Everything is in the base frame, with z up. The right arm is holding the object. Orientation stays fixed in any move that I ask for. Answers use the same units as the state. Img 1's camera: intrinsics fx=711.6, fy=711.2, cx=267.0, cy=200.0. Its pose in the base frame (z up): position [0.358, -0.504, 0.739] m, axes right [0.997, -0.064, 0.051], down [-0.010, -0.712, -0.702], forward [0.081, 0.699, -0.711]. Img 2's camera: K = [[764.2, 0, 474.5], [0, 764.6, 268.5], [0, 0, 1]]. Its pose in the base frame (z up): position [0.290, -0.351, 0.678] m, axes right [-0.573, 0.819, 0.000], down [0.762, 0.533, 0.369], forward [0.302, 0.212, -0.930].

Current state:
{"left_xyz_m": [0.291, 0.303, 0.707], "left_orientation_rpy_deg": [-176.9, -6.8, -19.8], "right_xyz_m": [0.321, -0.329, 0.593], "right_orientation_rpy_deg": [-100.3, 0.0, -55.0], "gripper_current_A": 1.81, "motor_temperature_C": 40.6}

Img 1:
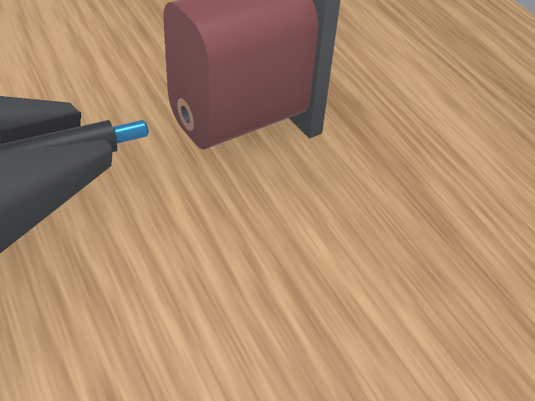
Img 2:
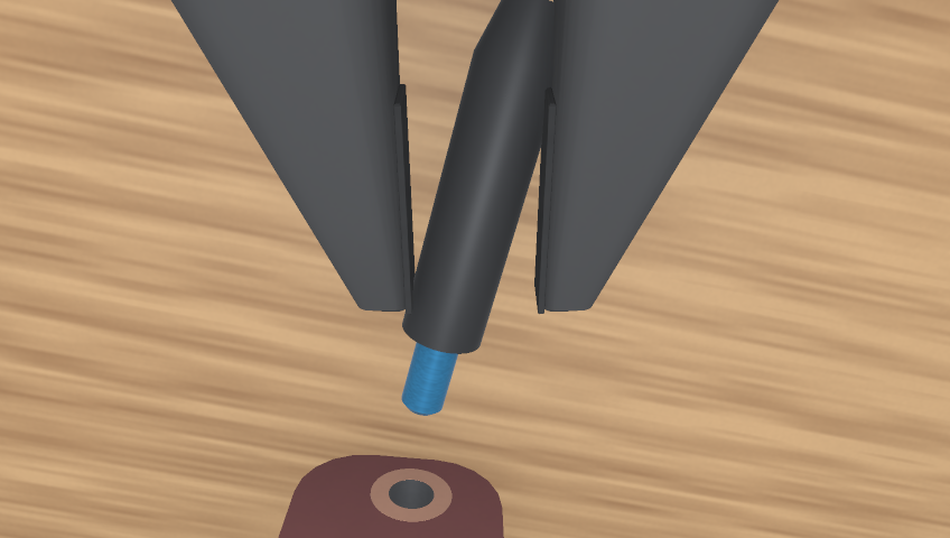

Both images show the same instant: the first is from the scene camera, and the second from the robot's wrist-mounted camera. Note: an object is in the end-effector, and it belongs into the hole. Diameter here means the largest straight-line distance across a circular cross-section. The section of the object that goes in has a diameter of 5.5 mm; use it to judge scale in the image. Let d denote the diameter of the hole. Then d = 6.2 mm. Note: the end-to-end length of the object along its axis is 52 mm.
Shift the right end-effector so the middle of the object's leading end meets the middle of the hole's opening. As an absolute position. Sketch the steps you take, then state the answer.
Now at [0.321, -0.329, 0.593]
Move by [0.012, 0.007, 0.000]
x: 0.321 + 0.012 = 0.333
y: -0.329 + 0.007 = -0.322
z: 0.593 + 0.000 = 0.593
Final answer: [0.333, -0.322, 0.593]
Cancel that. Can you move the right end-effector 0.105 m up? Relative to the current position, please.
[0.000, 0.000, 0.105]
